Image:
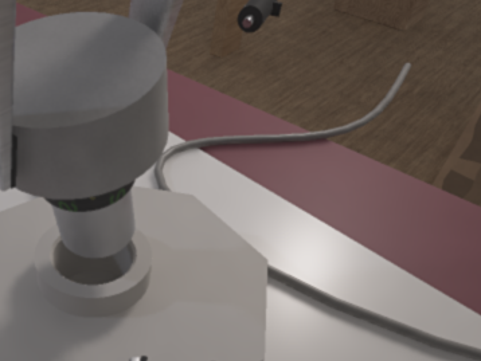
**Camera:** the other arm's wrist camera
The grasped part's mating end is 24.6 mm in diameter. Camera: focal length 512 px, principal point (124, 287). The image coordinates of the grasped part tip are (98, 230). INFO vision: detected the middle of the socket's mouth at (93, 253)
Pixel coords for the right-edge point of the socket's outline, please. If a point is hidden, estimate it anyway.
(133, 252)

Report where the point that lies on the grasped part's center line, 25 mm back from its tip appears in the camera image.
(86, 172)

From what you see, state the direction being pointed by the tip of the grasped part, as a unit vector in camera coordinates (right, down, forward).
[0.10, 0.58, 0.81]

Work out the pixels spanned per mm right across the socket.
2.9

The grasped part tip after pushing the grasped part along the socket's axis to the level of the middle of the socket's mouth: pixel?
(98, 255)

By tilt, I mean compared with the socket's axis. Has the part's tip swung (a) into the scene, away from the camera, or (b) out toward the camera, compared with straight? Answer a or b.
a

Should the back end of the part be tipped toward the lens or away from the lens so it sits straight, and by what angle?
Away from the lens, 5°

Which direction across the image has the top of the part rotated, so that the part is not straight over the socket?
Left

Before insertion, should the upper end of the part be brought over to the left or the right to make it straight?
right
